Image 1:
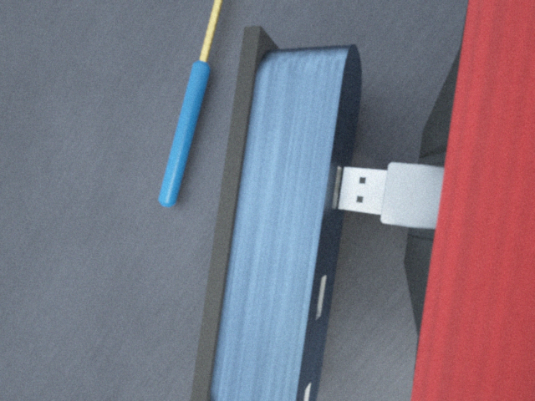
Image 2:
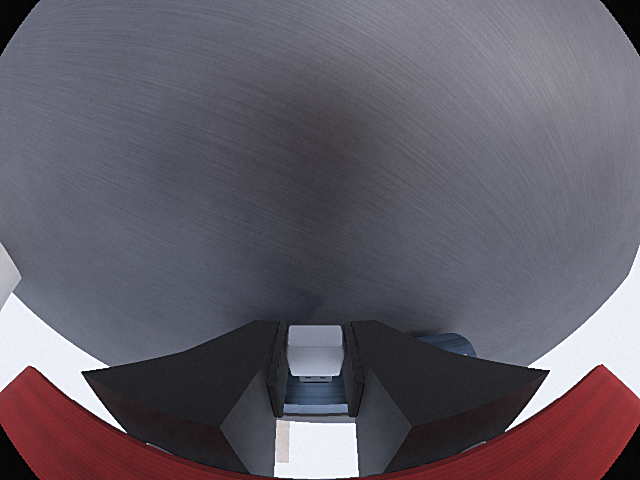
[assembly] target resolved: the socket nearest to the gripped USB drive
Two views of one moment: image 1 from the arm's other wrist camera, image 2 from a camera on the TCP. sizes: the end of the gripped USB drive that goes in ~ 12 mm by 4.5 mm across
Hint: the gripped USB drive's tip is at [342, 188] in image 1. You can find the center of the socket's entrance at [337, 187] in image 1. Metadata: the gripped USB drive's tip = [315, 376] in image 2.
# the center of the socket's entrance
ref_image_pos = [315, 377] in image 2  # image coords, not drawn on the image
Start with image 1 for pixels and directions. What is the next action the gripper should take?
It's lined up and straight, so slide it straight in.
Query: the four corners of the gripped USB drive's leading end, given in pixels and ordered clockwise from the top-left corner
[343, 166], [346, 168], [341, 209], [337, 208]
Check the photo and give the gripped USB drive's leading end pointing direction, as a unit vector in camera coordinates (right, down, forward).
[-0.90, -0.13, 0.42]
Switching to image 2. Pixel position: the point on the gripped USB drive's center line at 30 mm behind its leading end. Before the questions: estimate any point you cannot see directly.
[315, 346]
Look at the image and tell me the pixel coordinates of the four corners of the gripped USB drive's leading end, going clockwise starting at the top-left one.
[300, 371], [330, 371], [331, 381], [300, 381]
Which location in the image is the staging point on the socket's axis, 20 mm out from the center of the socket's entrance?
[315, 360]
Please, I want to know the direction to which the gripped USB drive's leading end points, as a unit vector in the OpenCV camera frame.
[-0.01, 0.78, 0.63]
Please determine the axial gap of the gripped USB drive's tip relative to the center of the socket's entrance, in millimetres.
1.6 mm
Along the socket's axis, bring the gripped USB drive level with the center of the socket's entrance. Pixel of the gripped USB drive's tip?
[315, 377]
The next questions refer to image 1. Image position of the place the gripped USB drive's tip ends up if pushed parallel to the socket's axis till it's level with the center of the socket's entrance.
[337, 187]
